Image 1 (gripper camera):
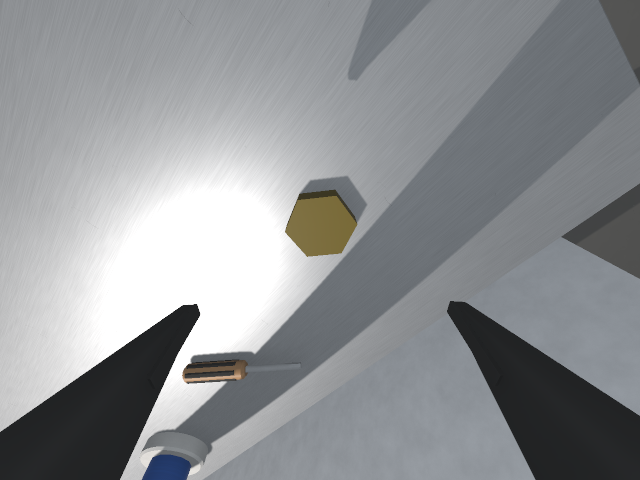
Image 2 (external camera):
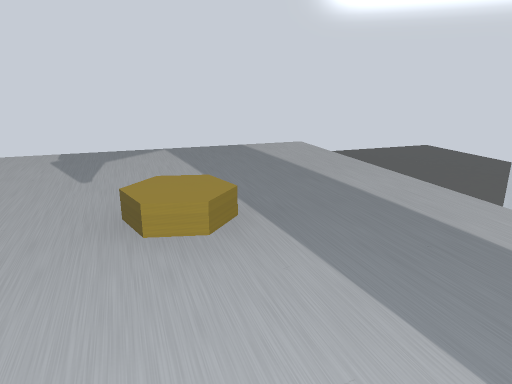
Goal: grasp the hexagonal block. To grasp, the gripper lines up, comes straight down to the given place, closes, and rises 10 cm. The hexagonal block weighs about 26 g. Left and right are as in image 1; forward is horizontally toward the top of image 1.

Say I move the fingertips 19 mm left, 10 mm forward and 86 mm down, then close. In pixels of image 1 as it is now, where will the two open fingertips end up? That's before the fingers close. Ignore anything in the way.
(223, 203) and (362, 201)

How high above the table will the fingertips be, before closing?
28 mm

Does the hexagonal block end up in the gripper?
No.

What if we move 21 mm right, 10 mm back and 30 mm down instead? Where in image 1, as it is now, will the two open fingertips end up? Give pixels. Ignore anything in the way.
(273, 280) and (458, 277)

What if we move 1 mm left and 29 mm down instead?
(223, 264) and (416, 262)

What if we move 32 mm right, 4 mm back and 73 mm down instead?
(300, 231) and (443, 229)

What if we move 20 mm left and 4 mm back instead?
(149, 316) and (392, 313)
